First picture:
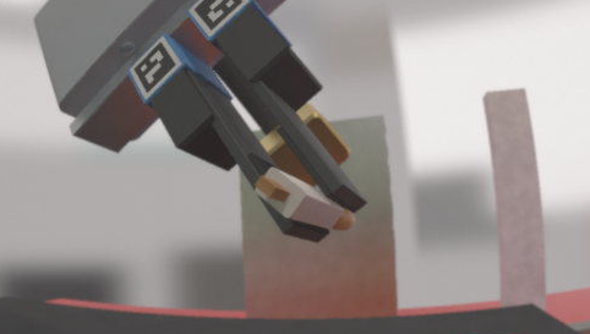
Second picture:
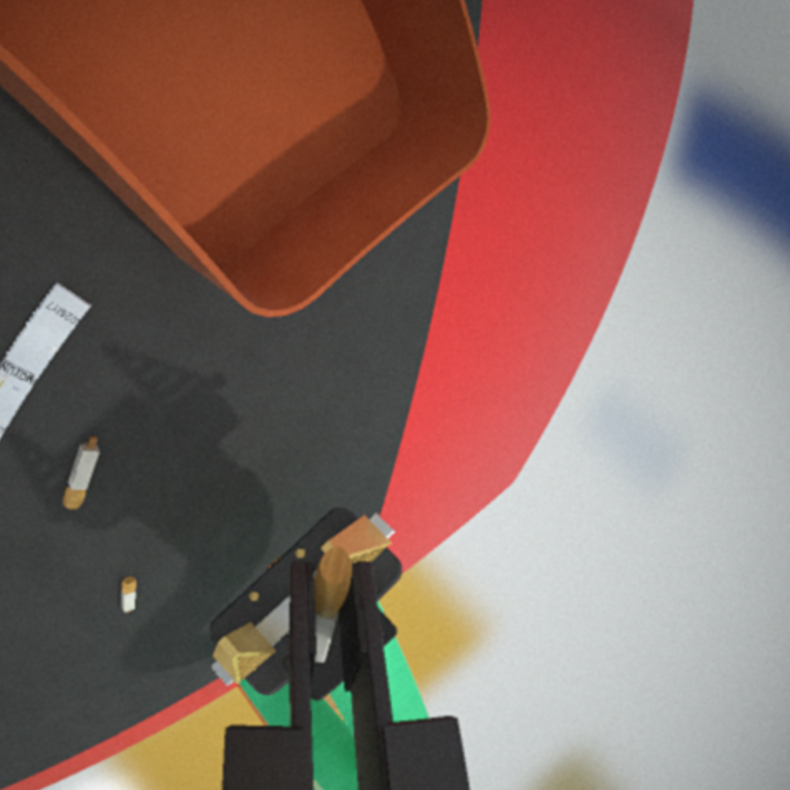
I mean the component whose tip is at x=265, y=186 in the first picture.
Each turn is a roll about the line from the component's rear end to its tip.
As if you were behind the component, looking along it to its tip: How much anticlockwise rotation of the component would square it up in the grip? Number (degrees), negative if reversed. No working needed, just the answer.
15
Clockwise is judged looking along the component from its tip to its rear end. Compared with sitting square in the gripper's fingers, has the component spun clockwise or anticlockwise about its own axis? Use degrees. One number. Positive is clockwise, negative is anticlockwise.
-15
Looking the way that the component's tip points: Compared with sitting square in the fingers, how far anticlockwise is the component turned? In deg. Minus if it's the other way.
-15
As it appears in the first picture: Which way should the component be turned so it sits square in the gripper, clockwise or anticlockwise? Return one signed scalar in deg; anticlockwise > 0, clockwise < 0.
-15
